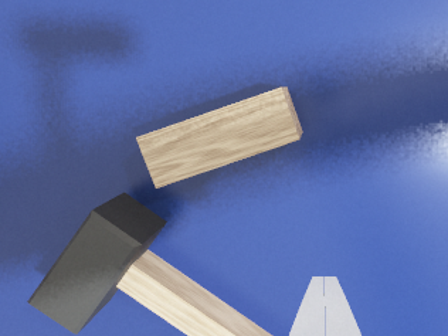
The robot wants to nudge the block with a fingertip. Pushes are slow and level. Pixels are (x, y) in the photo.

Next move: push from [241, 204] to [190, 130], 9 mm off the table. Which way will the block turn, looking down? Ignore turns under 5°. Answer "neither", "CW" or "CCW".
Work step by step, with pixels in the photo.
In the photo, it goes mostly up.
The center of mass is at [225, 134].
The push's line passes left of the center of mass.
Pushing up, left of the center of mass, turns it clockwise.
Answer: CW
